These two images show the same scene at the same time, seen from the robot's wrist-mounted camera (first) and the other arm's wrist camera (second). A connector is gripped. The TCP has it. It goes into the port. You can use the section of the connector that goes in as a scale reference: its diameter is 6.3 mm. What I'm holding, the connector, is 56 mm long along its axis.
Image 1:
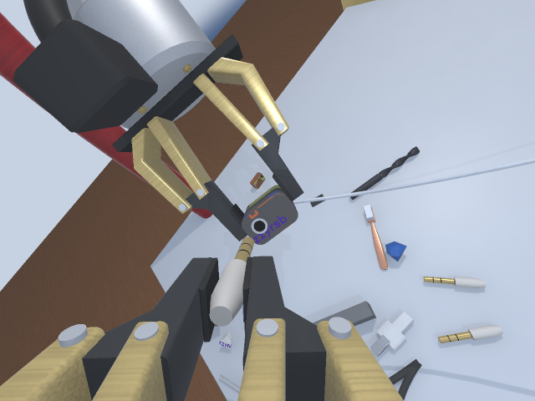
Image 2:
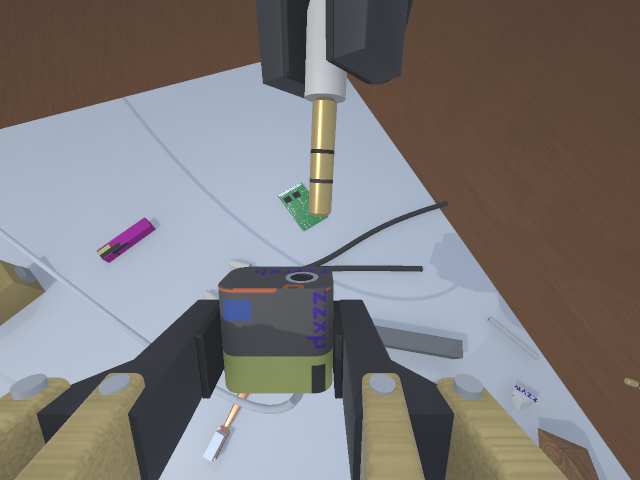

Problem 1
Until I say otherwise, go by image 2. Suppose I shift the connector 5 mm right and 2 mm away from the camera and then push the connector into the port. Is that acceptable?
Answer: Not yet. That move goes the wrong way. Swing the connector's back end 3° left and 2° away from the camera, pivoting on its tip. Move the connector 5 mm left and 2 mm away from the camera. Then push it straight in.

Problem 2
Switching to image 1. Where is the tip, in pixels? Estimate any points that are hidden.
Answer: (248, 241)

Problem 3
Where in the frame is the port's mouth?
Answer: (259, 226)

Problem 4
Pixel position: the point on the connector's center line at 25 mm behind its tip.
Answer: (239, 265)

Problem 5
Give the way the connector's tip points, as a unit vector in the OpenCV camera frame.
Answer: [0.07, -0.22, 0.97]

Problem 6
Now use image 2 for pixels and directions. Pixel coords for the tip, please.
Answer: (319, 215)

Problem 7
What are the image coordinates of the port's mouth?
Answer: (302, 277)

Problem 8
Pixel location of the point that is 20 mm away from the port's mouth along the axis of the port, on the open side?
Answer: (301, 210)

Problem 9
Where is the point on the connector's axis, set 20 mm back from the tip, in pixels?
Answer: (323, 140)

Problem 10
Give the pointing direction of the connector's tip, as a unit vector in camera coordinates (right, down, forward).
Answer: [-0.05, 0.97, 0.24]

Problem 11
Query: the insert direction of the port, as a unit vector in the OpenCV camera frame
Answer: [0.00, 0.98, 0.20]

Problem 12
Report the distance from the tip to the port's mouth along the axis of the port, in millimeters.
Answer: 19

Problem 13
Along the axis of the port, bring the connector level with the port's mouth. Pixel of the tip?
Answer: (319, 278)

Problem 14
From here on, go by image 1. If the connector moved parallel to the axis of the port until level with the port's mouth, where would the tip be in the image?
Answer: (251, 229)

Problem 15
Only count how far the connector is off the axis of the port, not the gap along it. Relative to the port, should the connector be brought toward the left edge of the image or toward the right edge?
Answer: It should be brought toward the right edge.

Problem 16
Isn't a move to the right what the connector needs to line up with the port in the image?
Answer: Yes
